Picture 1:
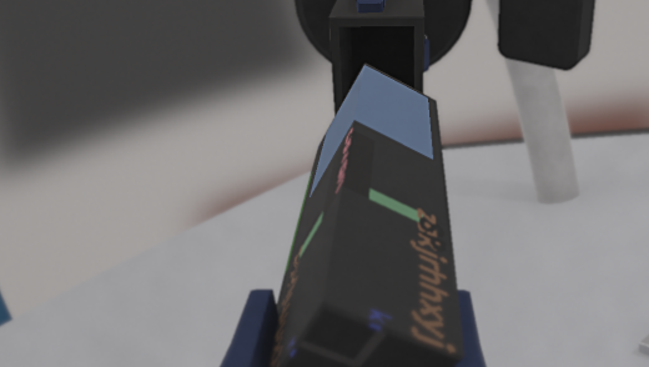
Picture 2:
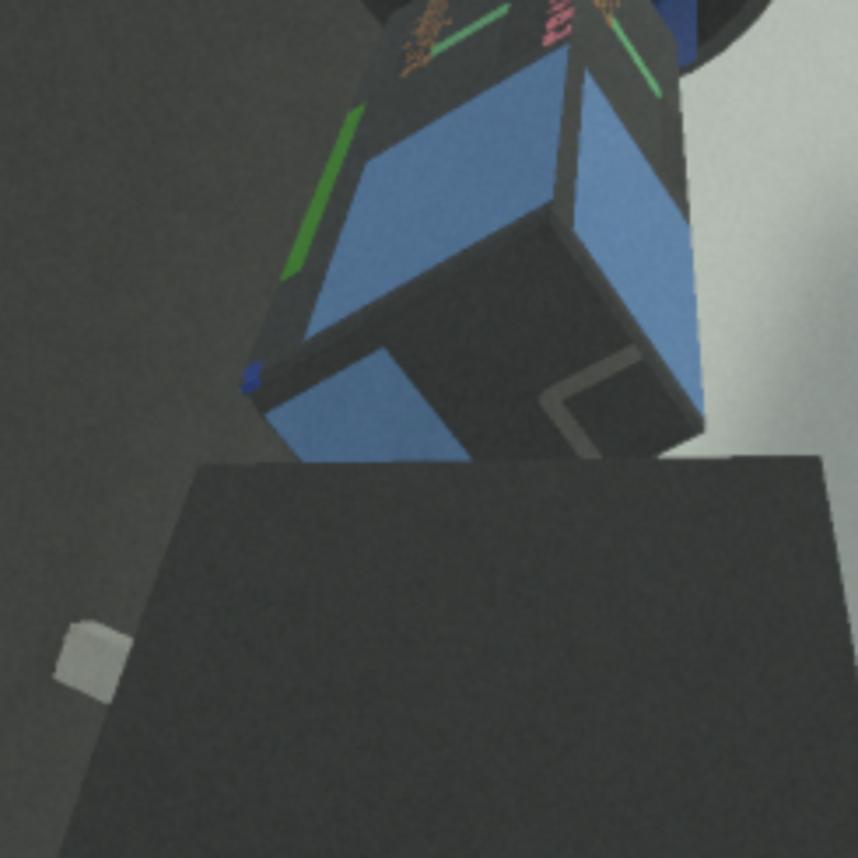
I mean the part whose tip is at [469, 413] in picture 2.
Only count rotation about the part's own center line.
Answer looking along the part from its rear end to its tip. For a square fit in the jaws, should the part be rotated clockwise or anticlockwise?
Anticlockwise
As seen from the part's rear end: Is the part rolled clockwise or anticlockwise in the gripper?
Clockwise
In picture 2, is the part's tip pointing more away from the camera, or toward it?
Toward
